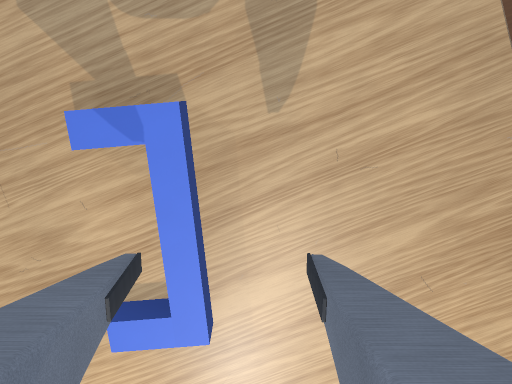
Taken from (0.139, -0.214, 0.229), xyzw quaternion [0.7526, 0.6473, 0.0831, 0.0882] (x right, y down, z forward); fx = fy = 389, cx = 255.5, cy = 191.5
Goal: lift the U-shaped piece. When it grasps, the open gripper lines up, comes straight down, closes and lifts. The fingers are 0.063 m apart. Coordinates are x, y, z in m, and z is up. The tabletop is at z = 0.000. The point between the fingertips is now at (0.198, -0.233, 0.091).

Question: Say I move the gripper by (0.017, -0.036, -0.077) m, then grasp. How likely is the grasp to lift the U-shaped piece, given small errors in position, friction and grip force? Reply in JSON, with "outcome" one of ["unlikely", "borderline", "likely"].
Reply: {"outcome": "likely"}

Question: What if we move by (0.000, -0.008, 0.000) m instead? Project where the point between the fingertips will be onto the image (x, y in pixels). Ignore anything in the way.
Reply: (204, 265)

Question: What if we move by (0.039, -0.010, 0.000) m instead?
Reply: (216, 354)
